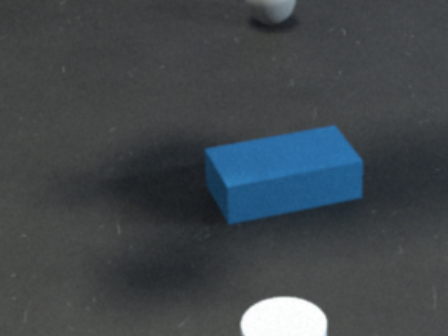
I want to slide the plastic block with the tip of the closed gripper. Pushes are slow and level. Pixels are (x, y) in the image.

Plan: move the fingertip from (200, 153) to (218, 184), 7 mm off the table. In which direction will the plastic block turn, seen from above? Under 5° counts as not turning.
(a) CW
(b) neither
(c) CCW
c
